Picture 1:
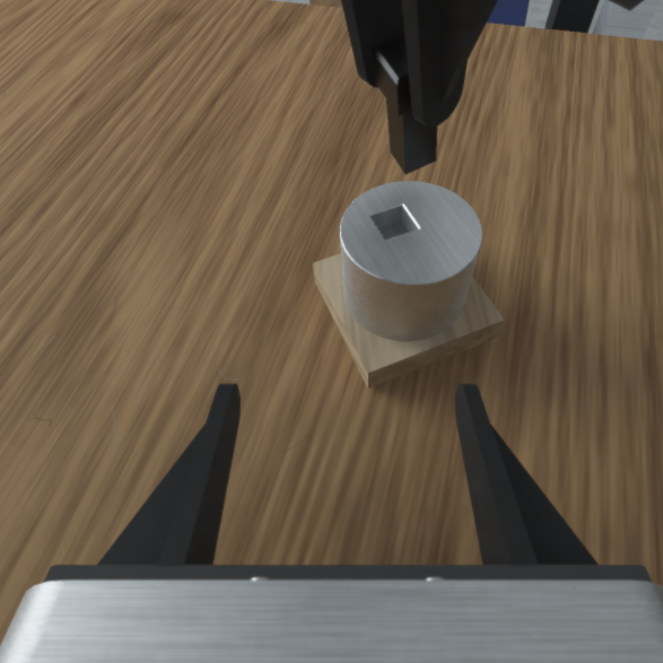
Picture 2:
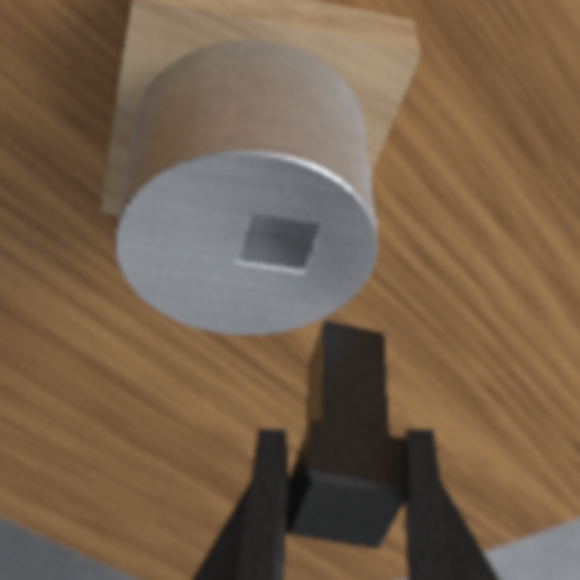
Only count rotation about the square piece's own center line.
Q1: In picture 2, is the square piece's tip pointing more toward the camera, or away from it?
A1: away
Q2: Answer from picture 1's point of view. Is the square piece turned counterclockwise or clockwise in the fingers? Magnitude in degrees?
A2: clockwise, 16°
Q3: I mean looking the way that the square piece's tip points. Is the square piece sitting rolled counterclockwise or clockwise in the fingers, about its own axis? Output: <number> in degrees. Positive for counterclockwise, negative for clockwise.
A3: -16
